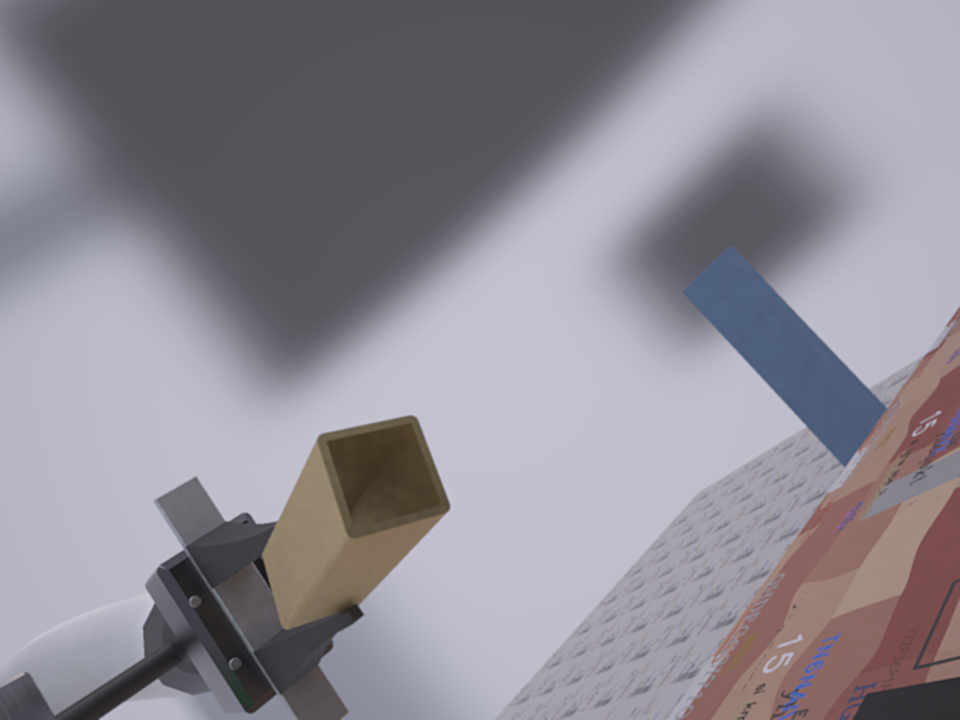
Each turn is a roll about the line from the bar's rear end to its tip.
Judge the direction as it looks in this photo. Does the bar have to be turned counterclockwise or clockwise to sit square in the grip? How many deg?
19.5° counterclockwise
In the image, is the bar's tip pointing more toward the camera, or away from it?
toward
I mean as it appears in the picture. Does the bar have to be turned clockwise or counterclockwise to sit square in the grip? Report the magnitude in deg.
19.5° counterclockwise
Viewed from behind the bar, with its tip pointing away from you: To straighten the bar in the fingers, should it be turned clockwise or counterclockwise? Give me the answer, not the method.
clockwise
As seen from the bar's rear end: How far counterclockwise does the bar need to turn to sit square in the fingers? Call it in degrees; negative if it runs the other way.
-19.5
